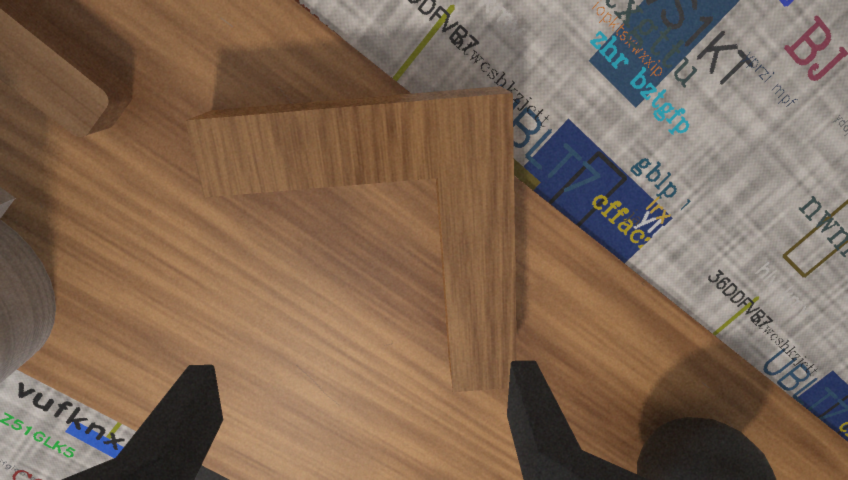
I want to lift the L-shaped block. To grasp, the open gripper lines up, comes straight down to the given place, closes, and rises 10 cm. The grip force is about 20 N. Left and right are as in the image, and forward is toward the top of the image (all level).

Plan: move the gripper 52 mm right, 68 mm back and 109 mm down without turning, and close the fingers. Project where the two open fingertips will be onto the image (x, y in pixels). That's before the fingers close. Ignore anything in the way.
(434, 361) and (569, 360)

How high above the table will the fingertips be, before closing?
7 mm

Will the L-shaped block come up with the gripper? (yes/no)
yes

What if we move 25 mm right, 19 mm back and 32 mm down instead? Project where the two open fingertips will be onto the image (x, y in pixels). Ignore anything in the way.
(356, 375) and (573, 372)
